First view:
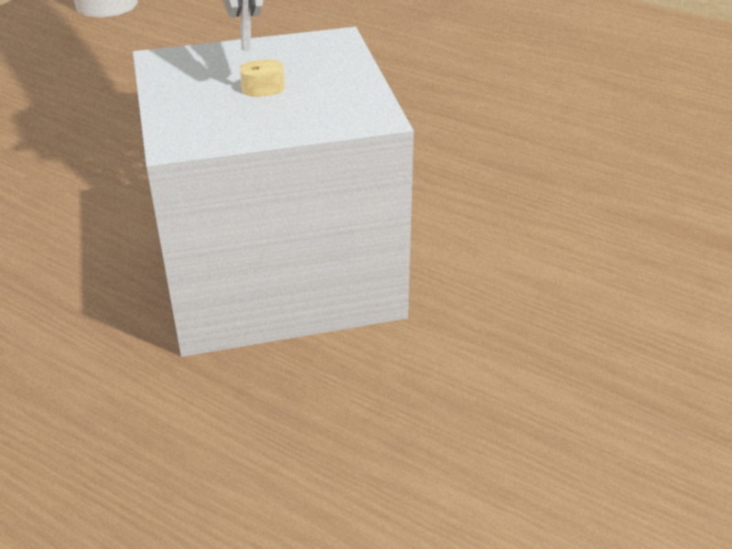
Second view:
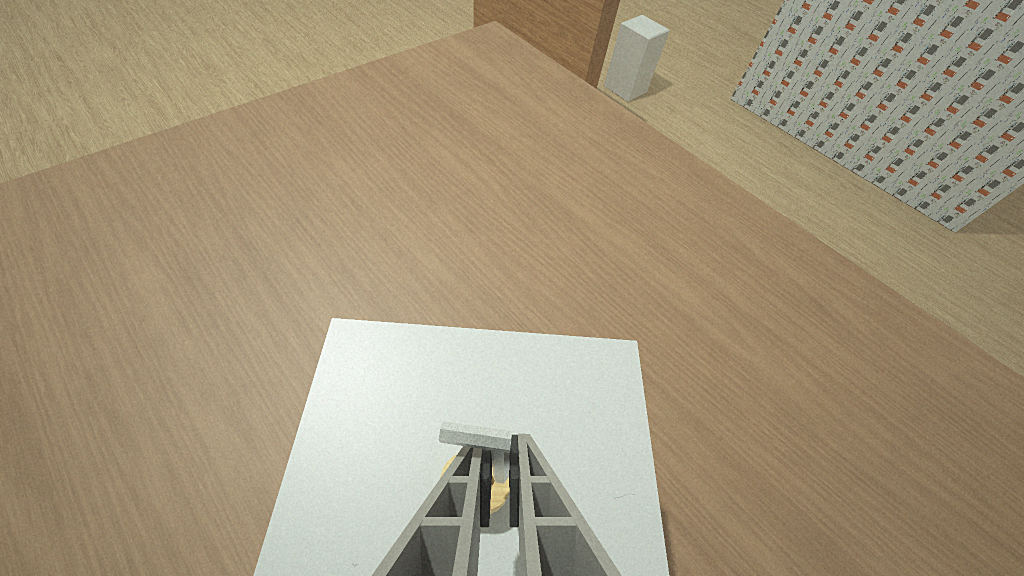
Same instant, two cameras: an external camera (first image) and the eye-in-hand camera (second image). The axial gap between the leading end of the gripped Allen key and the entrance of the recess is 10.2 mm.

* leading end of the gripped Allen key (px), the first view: [246, 49]
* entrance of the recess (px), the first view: [255, 68]
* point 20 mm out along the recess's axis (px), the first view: [251, 30]
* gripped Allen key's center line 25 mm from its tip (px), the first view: [245, 1]
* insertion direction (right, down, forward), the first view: [0.01, 0.77, 0.63]
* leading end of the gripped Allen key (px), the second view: [500, 475]
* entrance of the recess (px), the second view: [486, 480]
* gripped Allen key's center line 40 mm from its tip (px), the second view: [500, 438]
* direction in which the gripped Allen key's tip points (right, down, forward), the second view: [-0.02, 0.56, 0.83]
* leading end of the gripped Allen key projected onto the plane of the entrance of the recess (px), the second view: [498, 482]
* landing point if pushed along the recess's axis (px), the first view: [247, 68]
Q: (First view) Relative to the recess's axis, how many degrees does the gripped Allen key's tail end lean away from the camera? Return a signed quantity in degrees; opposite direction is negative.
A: +1
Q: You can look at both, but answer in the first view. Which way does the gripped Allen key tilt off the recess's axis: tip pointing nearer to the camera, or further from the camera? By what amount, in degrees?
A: nearer, 1°
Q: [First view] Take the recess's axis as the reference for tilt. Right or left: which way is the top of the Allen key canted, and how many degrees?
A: Right, 4 degrees
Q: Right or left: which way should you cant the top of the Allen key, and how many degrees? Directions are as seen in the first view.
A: Left, 4 degrees
